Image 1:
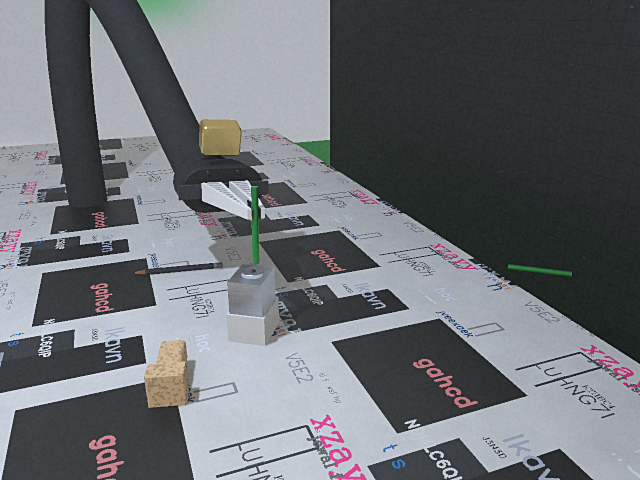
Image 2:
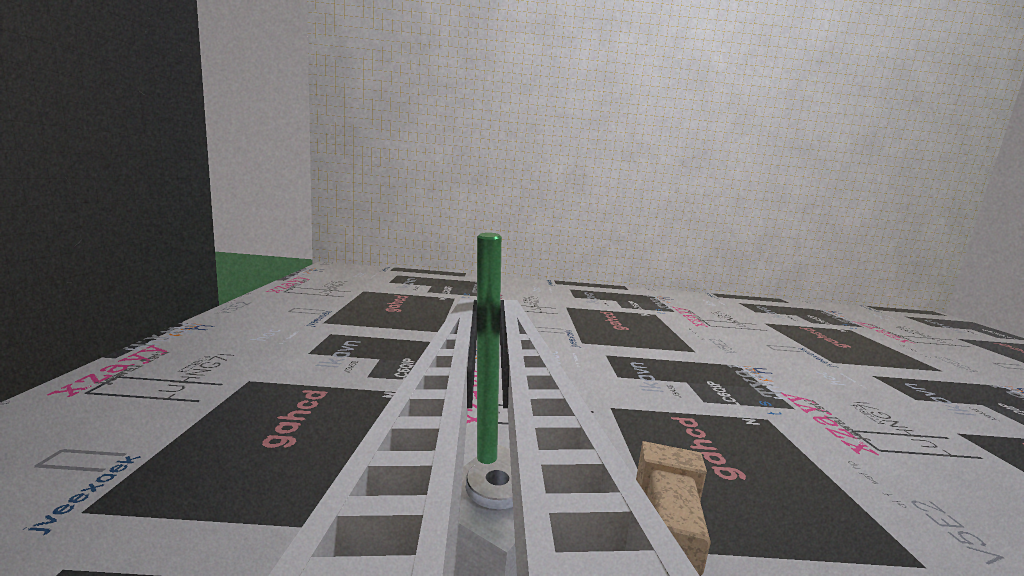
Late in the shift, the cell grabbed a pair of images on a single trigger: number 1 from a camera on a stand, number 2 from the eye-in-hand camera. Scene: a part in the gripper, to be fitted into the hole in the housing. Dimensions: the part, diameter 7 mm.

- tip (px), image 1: (255, 263)
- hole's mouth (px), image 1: (252, 270)
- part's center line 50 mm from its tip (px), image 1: (255, 213)
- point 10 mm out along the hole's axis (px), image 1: (251, 261)
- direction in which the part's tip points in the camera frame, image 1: [-0.02, 0.96, 0.28]
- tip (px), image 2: (487, 458)
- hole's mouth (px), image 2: (497, 477)
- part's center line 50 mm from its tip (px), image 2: (488, 321)
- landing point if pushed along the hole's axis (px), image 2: (485, 477)
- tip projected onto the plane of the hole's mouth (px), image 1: (256, 270)
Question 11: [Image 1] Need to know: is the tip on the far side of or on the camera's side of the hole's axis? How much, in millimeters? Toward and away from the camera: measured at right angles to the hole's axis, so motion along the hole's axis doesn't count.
far side, 1.2 mm
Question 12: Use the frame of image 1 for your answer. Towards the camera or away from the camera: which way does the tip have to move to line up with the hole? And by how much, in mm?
towards, 1.2 mm
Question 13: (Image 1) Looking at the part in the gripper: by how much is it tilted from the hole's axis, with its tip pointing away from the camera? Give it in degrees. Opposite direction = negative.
-5.8
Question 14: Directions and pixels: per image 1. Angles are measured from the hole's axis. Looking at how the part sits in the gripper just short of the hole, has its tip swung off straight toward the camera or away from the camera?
Its tip has swung 5.8° toward the camera.
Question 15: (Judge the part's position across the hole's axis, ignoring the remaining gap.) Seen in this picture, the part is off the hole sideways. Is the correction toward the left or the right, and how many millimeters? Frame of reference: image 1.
Toward the left, 3.9 mm
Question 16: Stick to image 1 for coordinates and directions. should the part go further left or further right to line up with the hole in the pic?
further left
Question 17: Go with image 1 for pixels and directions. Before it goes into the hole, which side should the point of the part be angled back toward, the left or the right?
It should be angled back toward the right.
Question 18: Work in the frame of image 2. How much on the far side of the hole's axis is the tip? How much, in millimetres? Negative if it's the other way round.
-0.4
